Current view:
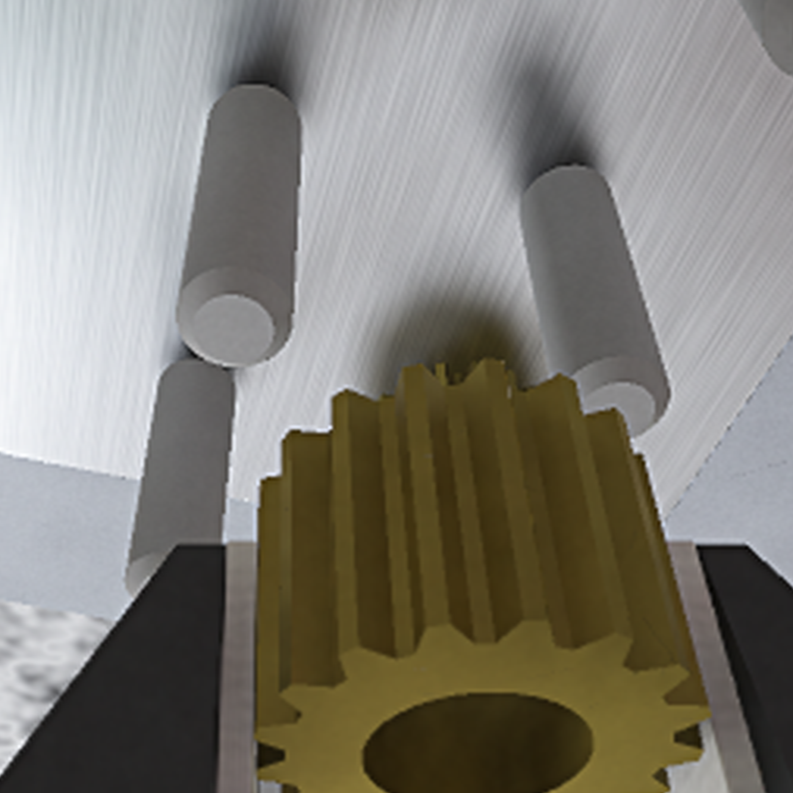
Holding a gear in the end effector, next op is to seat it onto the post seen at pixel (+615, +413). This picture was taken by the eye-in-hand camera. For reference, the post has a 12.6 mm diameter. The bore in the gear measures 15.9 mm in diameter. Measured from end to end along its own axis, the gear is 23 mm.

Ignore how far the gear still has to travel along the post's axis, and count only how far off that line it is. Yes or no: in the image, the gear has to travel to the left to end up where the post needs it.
No
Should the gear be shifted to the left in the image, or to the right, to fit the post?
It should be shifted to the right.
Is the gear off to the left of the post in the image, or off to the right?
It's off to the left.
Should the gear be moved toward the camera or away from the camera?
away from the camera
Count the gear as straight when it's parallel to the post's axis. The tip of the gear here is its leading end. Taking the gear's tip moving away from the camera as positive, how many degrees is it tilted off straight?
-4.1°
